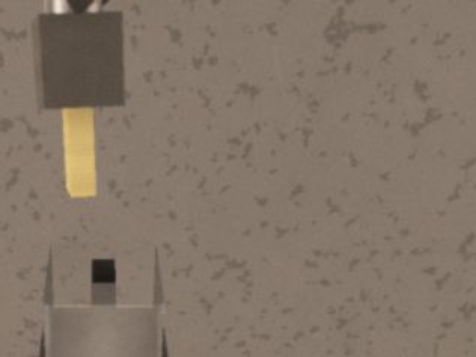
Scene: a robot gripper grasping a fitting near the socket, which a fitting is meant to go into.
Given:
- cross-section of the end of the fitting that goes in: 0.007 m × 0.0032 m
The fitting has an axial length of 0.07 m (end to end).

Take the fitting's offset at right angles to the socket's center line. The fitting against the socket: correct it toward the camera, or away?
toward the camera
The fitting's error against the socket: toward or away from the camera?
Away
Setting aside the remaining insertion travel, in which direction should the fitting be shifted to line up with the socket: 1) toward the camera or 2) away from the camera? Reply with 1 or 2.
1
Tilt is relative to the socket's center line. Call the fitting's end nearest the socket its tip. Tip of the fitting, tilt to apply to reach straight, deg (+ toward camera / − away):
-11°
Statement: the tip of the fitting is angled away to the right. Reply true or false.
true
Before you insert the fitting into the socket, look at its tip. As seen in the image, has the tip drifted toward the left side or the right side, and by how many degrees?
The right side, 2 degrees
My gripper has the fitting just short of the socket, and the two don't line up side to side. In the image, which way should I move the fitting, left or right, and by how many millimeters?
Right, 2.9 mm
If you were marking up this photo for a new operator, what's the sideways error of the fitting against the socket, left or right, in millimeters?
Left, 2.9 mm
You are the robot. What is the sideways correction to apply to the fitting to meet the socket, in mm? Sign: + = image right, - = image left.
+2.9 mm
